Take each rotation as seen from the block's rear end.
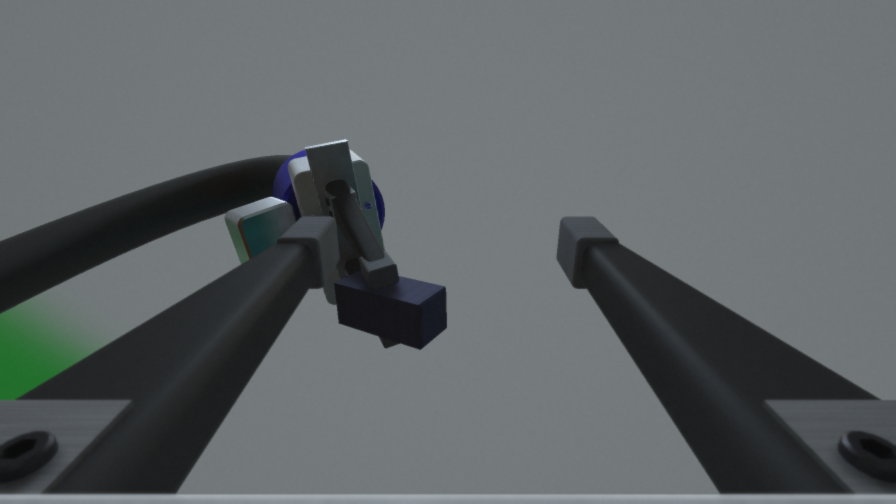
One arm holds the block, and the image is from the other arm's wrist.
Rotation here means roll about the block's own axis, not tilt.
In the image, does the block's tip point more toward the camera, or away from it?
toward

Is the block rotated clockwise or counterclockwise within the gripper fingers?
counterclockwise

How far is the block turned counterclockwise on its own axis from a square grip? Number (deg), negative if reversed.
9
